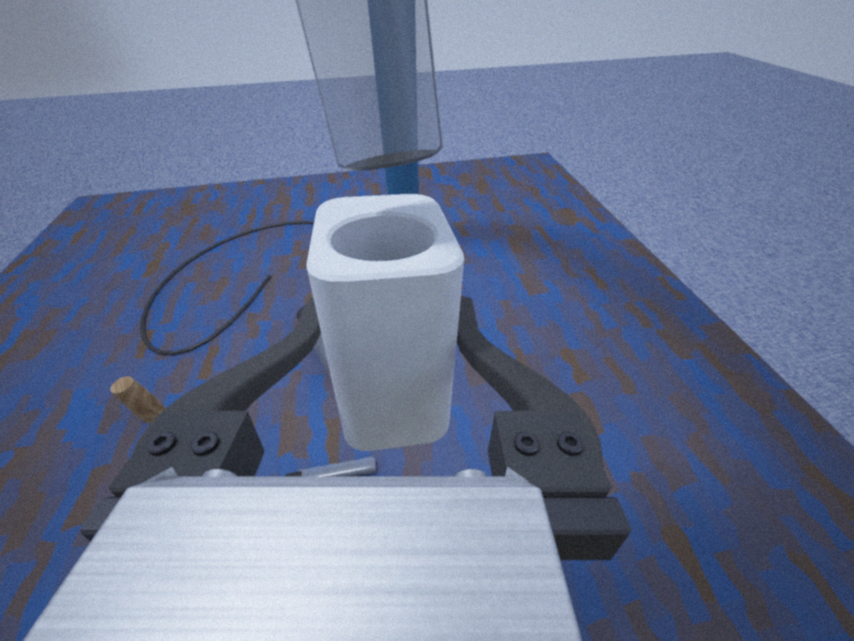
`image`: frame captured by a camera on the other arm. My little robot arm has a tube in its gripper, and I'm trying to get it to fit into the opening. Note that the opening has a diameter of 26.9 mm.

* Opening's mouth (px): [382, 233]
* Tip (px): [390, 159]
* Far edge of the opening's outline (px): [382, 212]
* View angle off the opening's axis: 64.6°
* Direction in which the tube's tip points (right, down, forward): [0.15, 0.84, 0.53]
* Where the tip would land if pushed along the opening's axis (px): [393, 222]
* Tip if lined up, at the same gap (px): [378, 167]
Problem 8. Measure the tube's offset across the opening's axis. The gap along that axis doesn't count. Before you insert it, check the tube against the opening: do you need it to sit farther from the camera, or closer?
Closer
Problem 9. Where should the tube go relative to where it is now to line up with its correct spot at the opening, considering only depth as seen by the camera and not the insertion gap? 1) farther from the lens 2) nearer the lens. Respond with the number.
2
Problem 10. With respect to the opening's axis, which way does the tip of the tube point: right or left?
Right
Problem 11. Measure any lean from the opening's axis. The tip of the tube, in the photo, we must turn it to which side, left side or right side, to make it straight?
left
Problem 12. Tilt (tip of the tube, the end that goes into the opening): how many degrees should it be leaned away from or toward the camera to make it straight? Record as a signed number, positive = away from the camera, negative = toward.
7.4°
